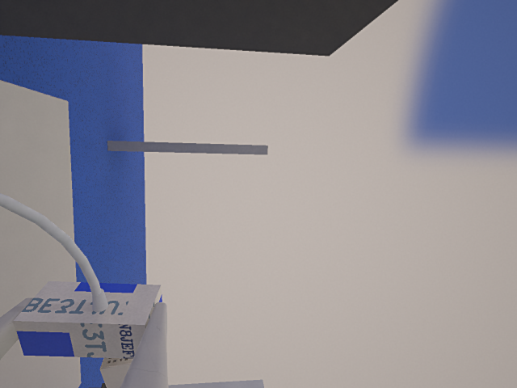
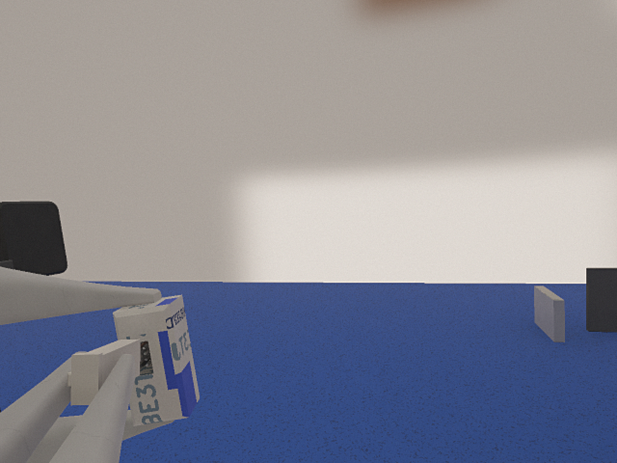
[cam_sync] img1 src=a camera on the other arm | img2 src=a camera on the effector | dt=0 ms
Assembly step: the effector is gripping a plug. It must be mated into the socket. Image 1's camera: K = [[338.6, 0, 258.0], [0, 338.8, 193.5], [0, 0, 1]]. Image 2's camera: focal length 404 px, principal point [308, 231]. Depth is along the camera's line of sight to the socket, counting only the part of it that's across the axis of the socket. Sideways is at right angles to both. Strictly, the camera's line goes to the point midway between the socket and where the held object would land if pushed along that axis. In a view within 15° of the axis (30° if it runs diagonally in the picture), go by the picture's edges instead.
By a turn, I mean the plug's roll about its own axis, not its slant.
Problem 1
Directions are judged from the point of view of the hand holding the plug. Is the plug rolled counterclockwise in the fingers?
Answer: yes
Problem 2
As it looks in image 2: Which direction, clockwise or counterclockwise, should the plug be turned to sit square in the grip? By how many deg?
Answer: 5° clockwise
